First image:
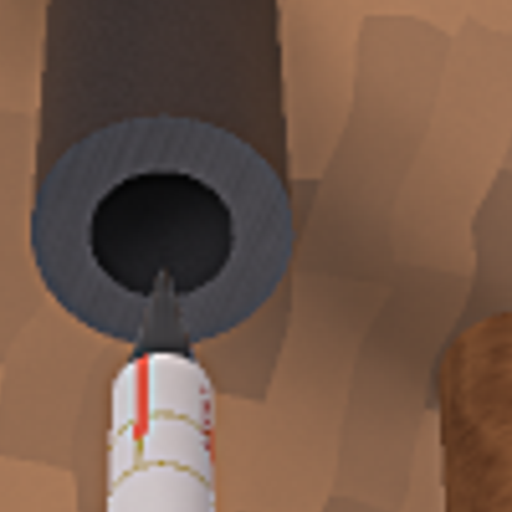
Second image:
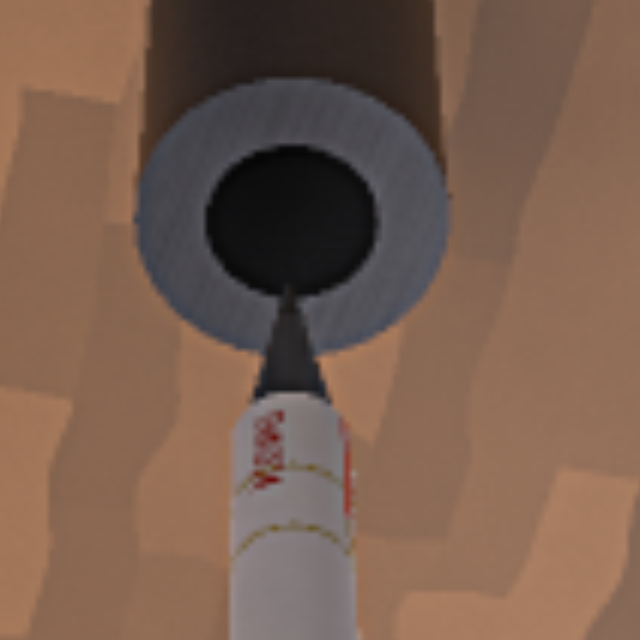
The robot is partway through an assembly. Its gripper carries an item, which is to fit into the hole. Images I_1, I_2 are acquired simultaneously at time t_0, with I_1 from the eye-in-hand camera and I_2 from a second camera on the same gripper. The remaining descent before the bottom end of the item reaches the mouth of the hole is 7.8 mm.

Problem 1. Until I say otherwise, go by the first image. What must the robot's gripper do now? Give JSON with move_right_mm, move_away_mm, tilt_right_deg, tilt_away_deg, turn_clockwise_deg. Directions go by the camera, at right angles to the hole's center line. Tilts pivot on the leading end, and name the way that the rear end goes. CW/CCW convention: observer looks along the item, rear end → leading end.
{"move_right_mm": -0.2, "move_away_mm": 1.1, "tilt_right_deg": 0, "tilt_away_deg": 0, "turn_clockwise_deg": 0}
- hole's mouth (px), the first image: [161, 235]
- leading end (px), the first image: [164, 272]
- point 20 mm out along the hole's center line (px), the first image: [161, 360]
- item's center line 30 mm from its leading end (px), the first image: [161, 473]
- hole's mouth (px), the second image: [292, 223]
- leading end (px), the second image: [289, 291]
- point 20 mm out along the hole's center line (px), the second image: [292, 370]
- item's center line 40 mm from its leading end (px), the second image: [293, 630]
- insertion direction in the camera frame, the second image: [0.00, -0.69, 0.72]
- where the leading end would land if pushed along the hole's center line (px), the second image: [289, 235]
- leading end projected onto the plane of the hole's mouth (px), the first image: [164, 225]

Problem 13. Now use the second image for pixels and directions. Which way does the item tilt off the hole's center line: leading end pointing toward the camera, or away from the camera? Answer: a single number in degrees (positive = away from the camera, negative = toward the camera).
-0.4

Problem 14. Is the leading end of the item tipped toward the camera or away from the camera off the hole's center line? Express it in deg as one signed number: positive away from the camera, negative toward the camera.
-0.4
